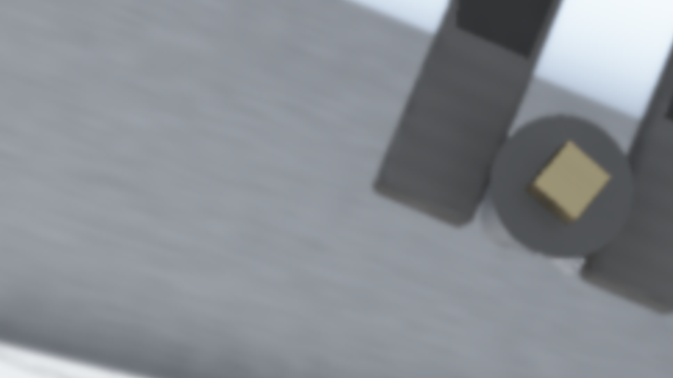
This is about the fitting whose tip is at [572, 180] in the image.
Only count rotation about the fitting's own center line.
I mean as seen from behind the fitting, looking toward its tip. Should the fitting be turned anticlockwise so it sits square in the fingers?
No

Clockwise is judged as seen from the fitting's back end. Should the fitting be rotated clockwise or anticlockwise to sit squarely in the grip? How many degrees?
17.3 degrees clockwise

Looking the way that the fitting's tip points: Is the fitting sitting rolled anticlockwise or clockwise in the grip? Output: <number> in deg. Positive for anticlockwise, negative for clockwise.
+17.3

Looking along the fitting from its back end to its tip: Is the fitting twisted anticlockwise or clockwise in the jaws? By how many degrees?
17.3 degrees anticlockwise
